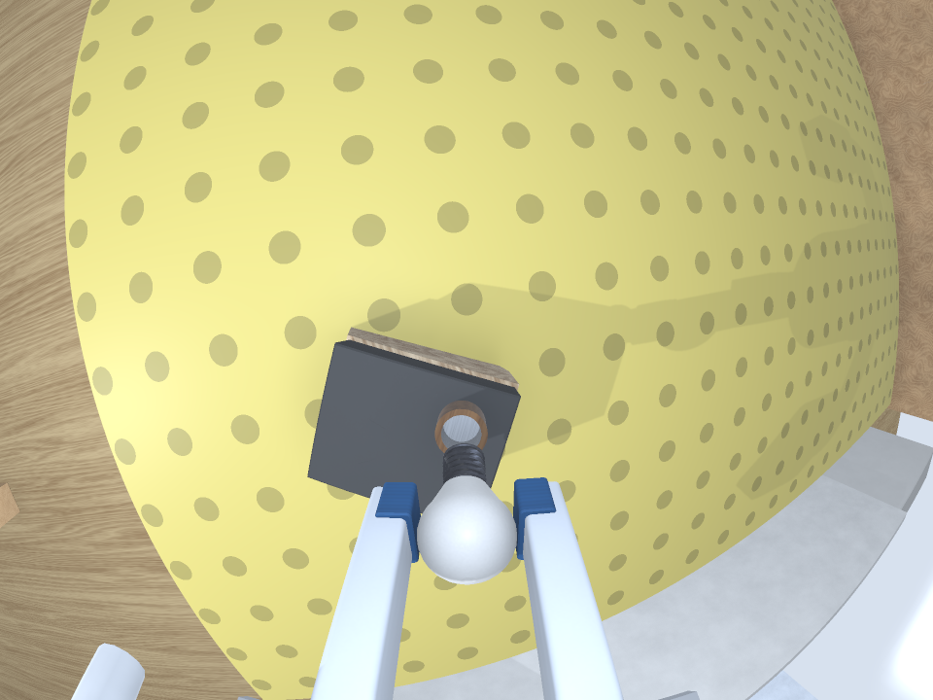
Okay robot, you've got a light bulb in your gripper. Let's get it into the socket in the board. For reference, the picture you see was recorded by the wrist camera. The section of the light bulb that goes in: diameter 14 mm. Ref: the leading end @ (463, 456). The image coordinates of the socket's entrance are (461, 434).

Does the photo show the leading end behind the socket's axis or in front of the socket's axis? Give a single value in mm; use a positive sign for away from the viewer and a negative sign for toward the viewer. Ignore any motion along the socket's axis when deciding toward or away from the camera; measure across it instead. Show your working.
Leading end at (463, 456), socket at (461, 434)
Gap along the axis ≈ 13.4 mm
Pushed straight in, it lands at (463, 443)
Its miss has a component of 9.0 px away from the viewer
Scale that way ≈ 2.59 px/mm
Offset = 9.0 / 2.59 = 3.5 mm
Answer: 3.5
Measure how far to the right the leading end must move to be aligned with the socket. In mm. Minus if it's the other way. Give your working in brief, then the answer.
Leading end at (463, 456), socket at (461, 434)
Gap along the axis ≈ 13.4 mm
Pushed straight in, it lands at (463, 443)
Its miss has a component of 2.9 px to the right
Scale that way ≈ 2.74 px/mm
Offset = 2.9 / 2.74 = 1.1 mm
Answer: -1.1
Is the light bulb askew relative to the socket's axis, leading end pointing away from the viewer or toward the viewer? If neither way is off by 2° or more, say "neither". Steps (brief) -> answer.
If it were straight, the light bulb would be seen about 20° from end-on
It's seen about 49° from end-on
Its back end leans 49 - 20 = 29° away from the viewer, so its leading end points toward the viewer
Answer: toward
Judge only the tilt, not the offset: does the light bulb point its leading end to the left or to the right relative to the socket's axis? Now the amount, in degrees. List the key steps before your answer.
Leading end at (463, 456)
30 mm back along its center line: (466, 533)
If it were straight, that would be at (463, 494)
The difference has a component of 5.0 px to the right
At about 3.67 px/mm, that's 5.0 / 3.67 = 1.4 mm
Its back end leans asin(1.4 / 30) = 3° that way, so its leading end points to the left
Answer: left, 3°
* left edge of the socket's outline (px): (441, 434)
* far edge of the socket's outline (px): (460, 453)
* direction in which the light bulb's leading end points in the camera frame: [-0.03, -0.55, 0.83]
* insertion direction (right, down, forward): [0.00, -0.08, 1.00]
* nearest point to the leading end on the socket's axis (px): (460, 446)
